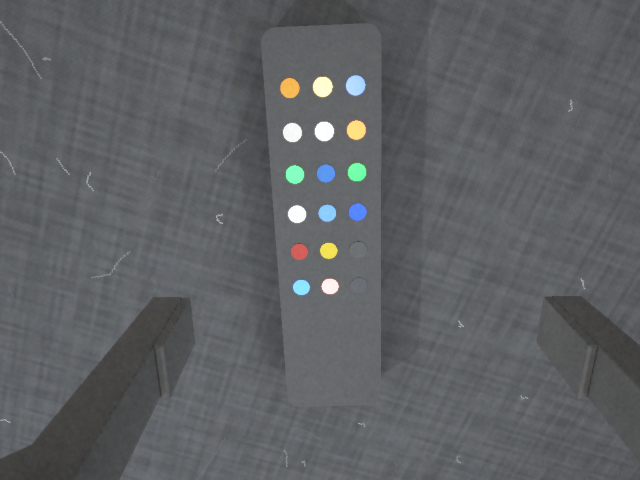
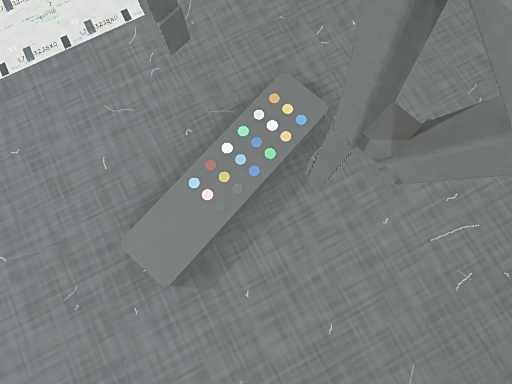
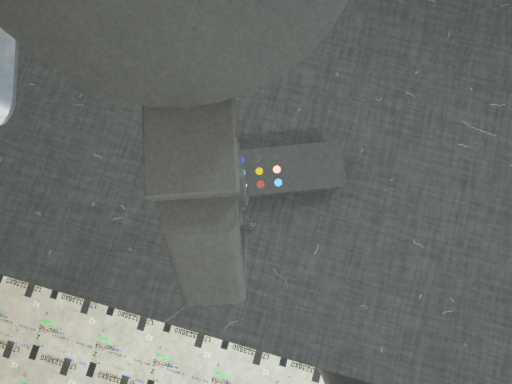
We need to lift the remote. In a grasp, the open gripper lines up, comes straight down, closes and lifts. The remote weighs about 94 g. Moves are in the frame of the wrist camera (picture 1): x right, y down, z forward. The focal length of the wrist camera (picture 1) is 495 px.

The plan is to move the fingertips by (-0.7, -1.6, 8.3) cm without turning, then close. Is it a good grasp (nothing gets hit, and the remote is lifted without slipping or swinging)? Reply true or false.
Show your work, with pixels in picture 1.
Open fingertips: (229, 246) and (427, 245)
Their height above the table: 2.3 cm
Way in: clear.
Between the pads: nothing. They close 0.6 cm short of it.
Answer: false

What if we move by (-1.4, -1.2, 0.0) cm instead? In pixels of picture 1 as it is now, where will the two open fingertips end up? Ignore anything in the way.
(133, 266) and (478, 264)

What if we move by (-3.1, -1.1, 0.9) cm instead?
(75, 269) and (395, 268)

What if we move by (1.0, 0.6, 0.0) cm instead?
(237, 344) and (583, 344)
